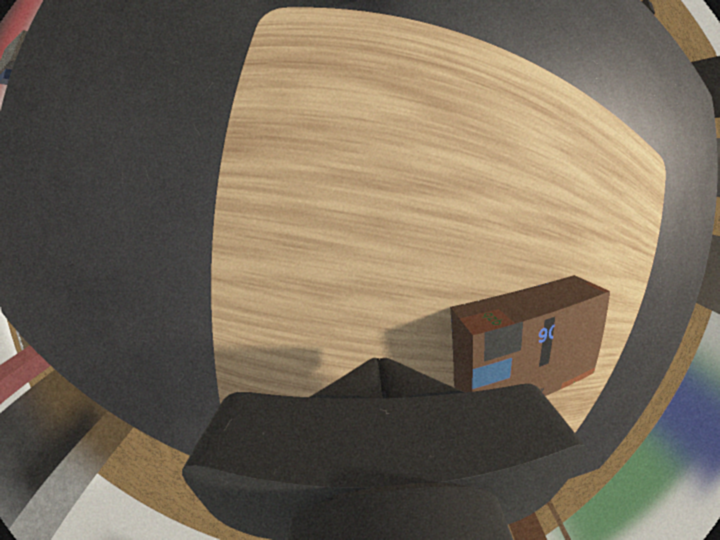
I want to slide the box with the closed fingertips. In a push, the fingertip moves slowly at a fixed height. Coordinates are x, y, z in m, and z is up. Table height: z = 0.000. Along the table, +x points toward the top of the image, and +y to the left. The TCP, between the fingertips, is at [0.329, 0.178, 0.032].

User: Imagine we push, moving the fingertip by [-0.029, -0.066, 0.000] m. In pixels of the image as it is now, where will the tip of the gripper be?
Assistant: [484, 397]

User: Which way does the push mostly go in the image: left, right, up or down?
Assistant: right

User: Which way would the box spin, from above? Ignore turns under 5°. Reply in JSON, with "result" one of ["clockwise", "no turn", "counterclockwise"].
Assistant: {"result": "counterclockwise"}

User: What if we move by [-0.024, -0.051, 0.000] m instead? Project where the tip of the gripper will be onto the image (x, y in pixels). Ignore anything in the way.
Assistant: [465, 394]

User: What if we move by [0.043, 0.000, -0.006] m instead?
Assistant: [380, 283]
